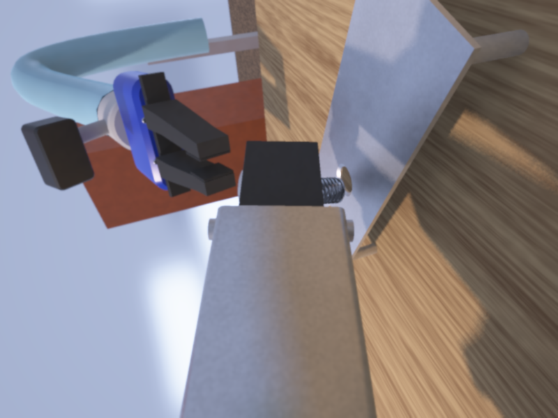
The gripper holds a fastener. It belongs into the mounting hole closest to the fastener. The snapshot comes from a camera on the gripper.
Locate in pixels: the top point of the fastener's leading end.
[336, 177]

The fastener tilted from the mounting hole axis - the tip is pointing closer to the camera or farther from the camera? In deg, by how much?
farther, 15°

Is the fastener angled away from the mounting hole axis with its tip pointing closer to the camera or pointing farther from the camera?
farther

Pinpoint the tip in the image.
[337, 190]

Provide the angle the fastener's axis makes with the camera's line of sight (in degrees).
54°

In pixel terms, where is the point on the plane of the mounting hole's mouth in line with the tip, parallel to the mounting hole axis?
[348, 187]

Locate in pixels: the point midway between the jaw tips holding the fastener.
[281, 181]

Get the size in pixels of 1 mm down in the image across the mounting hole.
2.6

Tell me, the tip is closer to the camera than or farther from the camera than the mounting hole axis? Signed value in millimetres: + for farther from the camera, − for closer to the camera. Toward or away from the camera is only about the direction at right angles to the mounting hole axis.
-2.4

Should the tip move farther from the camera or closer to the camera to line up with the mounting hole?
farther

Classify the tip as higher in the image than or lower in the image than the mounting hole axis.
lower

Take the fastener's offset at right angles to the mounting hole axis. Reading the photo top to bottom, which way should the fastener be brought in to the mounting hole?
Toward the top

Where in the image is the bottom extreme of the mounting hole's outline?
[347, 193]

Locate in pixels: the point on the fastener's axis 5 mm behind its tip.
[326, 190]

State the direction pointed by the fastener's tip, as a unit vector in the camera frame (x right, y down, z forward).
[0.89, -0.06, 0.46]

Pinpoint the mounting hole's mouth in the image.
[344, 180]

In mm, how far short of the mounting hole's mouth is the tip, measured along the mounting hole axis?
4.6 mm
